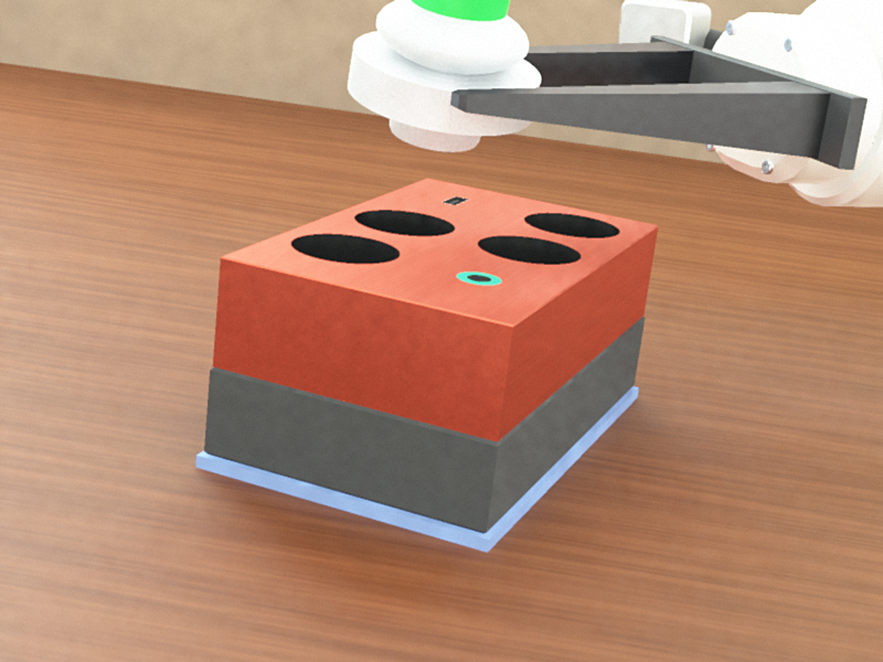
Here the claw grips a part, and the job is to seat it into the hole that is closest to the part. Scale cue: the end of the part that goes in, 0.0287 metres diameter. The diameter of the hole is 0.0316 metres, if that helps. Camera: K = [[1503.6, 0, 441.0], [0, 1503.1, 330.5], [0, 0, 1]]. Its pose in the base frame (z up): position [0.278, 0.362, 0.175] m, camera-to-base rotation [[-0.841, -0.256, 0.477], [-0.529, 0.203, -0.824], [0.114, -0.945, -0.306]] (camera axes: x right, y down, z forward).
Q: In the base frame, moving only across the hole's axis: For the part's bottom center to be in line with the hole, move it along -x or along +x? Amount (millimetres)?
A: -x, 0.6 mm
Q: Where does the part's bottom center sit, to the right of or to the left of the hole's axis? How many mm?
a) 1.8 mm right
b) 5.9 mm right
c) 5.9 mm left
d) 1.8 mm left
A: b
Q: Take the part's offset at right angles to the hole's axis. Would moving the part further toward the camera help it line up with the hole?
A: Yes
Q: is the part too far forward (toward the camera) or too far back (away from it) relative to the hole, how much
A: too far back, 10.7 mm
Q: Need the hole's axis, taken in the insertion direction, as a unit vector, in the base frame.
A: [0.00, 0.00, -1.00]
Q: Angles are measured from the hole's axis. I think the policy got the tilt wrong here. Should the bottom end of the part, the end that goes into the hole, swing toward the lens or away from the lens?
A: toward
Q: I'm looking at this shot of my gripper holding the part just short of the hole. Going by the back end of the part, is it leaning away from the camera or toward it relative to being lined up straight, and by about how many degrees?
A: Toward the camera, 9°
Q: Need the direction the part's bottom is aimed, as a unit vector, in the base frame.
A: [0.14, -0.10, -0.99]
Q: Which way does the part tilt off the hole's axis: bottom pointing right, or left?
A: Left
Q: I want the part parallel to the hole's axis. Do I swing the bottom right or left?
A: Right
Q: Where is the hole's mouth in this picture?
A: x=404, y=222
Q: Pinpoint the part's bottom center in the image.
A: x=433, y=135
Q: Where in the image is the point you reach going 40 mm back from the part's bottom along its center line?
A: x=457, y=10
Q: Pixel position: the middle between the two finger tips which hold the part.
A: x=412, y=79
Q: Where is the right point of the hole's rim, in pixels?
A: x=455, y=228
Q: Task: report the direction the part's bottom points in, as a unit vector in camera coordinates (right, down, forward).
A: [-0.18, 0.88, 0.45]
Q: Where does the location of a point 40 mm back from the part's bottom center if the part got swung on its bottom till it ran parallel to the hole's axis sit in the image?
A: x=448, y=5
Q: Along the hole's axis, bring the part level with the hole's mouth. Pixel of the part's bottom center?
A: x=424, y=216
